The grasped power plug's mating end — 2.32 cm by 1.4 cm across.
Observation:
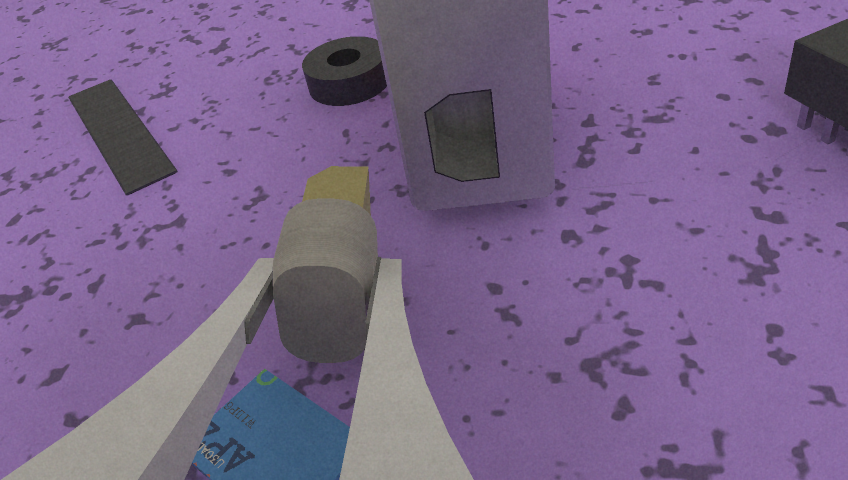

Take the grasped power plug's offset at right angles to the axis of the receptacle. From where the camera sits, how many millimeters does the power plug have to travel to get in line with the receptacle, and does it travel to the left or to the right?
27.6 mm, to the right
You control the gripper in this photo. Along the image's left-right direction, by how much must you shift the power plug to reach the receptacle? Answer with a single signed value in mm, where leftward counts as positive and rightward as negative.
-27.6 mm
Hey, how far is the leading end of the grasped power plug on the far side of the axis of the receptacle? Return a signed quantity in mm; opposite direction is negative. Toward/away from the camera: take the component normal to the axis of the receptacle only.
15.1
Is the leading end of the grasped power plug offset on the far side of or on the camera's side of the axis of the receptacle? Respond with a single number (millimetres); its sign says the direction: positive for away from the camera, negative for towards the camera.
15.1
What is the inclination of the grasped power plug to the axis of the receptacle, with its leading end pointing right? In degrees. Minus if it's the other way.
1
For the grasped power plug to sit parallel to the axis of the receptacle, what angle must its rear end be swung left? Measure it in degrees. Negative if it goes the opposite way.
-1
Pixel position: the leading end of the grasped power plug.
(340, 207)
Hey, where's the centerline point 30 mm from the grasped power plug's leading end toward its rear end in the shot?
(325, 294)
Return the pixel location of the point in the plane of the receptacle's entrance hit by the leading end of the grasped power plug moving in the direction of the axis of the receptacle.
(343, 185)
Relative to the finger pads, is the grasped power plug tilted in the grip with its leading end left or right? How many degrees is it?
Right, 1°
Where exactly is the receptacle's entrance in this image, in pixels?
(462, 139)
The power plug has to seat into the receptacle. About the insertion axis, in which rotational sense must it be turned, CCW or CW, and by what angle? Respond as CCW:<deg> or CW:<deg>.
CCW:9
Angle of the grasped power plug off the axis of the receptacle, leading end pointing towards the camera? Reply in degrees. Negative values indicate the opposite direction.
-4
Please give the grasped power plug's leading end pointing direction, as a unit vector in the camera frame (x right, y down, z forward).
[0.02, -0.63, 0.78]
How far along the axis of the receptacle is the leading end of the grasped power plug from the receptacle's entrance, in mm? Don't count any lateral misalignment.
8.1 mm
